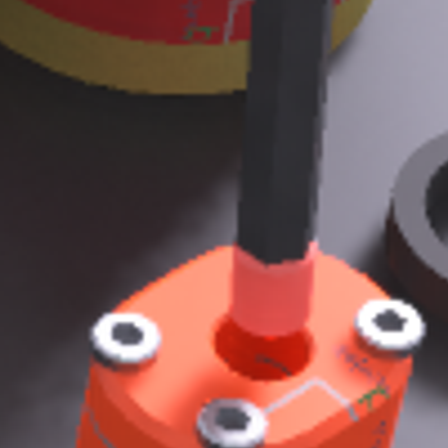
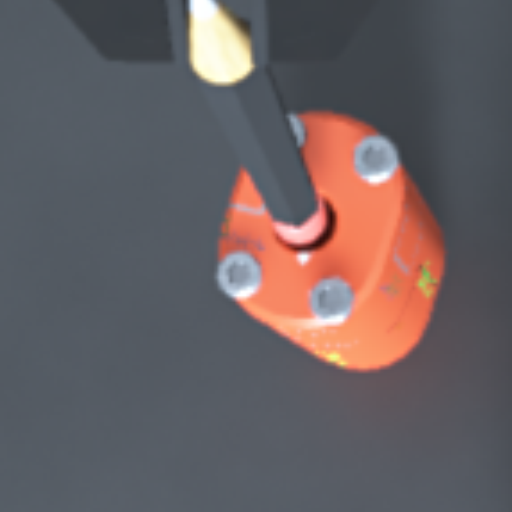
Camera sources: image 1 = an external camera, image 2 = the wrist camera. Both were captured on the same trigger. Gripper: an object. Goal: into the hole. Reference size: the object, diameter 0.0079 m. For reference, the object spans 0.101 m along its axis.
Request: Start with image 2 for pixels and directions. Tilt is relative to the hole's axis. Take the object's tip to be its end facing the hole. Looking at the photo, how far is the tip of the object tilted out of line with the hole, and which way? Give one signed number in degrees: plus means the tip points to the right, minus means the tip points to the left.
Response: -6°
